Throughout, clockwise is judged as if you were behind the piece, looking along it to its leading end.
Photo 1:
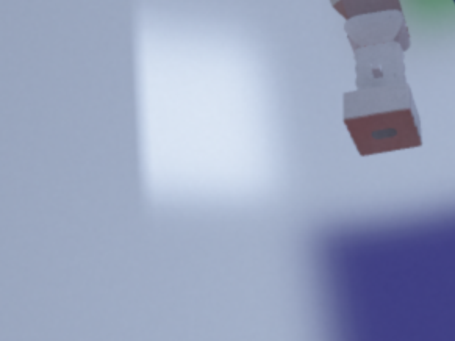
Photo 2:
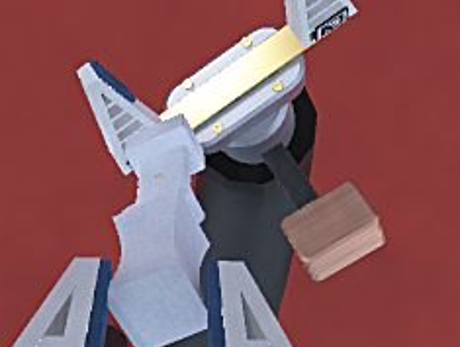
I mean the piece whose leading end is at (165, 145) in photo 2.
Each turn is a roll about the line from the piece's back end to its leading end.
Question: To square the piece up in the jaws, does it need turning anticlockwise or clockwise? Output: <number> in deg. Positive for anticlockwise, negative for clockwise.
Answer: -28.2
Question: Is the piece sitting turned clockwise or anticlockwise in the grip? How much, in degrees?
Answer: 28.2° anticlockwise
